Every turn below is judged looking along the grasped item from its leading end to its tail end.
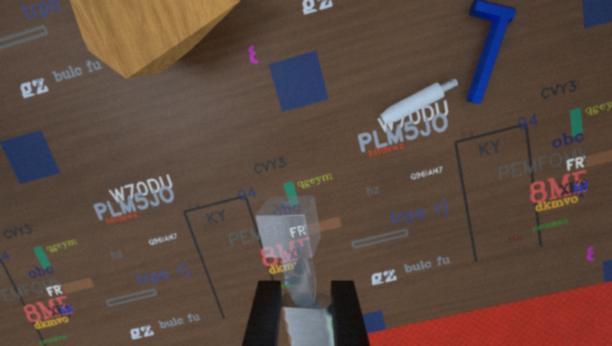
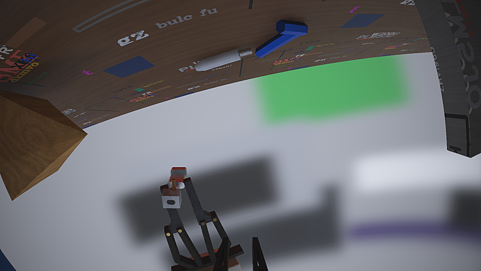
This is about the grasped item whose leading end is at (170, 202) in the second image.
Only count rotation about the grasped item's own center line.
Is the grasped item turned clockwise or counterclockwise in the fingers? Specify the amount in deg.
Clockwise, 15°
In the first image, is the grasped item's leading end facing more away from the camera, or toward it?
Toward
